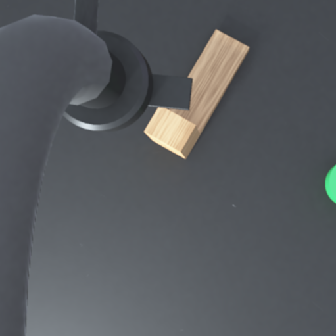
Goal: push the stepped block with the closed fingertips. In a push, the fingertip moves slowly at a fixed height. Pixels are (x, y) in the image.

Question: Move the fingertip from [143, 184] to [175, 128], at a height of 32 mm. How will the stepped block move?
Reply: It slides along with almost no turn.
